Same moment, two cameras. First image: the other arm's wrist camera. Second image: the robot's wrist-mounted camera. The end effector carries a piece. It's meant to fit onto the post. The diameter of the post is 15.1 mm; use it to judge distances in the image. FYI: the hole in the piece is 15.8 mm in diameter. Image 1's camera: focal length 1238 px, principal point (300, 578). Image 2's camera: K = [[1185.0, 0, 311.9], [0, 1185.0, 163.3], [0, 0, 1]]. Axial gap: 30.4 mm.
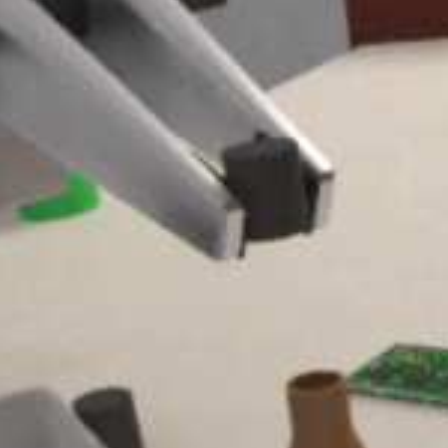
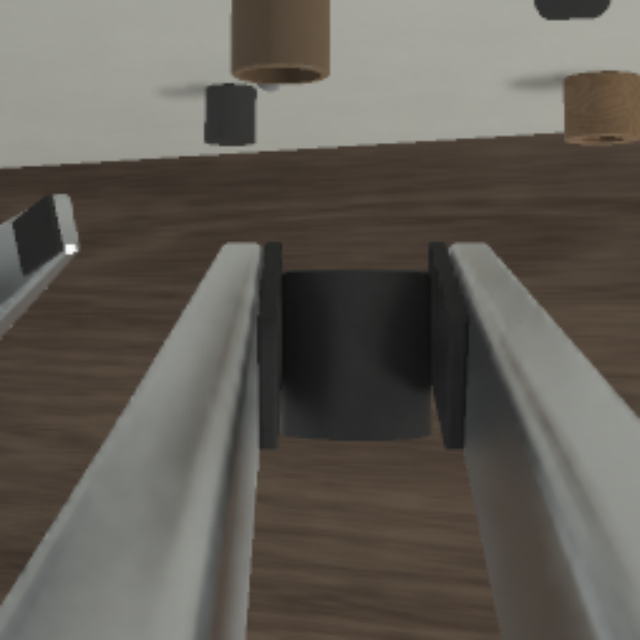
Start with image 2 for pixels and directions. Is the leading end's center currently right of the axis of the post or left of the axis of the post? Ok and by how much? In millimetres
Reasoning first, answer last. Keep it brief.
Leading end at (356, 271), post at (280, 75)
Gap along the axis ≈ 30.4 mm
Pushed straight on, it lands at (355, 39)
Its miss has a component of 75.2 px right
Scale that way ≈ 7.06 px/mm
Offset = 75.2 / 7.06 = 10.7 mm
Final answer: Right, 10.7 mm

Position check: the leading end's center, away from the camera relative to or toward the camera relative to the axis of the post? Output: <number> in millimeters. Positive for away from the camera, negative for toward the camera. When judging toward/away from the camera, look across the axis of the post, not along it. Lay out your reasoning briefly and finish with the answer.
Image 2: leading end at (356, 271), post at (280, 75)
Image 1: leading end at (272, 231), post at (315, 381)
Let g be the gap along the axis, d the offset away from image 2's camera, and s the offset to the right in image 2
s ≈ 10.7 mm
In image 2 it looks 25.0 mm out along the axis: 0.98 g + 0.2 d - 0.01 s = 25.0
In image 1 it looks -5.5 mm across the axis (right is positive): 0.58 d + 0.81 s = -5.5
Solving: g = 30.6 mm, d = -24.4 mm
Final answer: -24.4
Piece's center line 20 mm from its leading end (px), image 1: (259, 148)
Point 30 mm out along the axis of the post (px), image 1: (298, 259)
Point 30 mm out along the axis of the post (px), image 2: (278, 274)
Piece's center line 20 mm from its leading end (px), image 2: (356, 430)
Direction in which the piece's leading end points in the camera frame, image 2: [0.00, -0.99, 0.12]
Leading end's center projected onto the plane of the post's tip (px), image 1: (289, 347)
